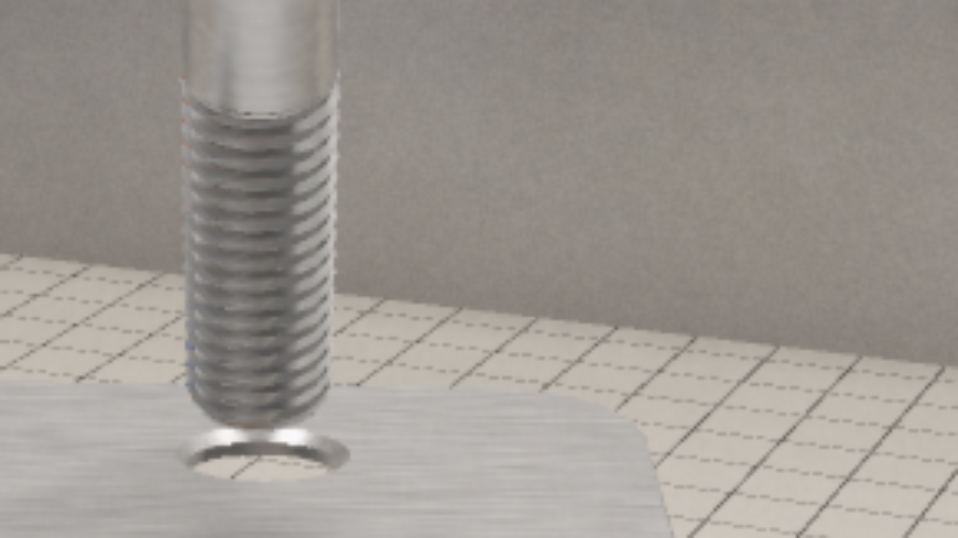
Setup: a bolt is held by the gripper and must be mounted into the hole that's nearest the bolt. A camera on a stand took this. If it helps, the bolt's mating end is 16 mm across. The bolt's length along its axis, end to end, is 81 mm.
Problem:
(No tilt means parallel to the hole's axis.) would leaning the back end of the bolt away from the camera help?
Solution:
yes
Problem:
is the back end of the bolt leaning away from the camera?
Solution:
no
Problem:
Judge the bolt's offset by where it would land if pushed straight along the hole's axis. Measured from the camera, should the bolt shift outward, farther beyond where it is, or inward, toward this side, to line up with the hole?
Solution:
Outward
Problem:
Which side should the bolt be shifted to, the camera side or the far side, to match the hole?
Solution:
The far side, 2.9 mm.
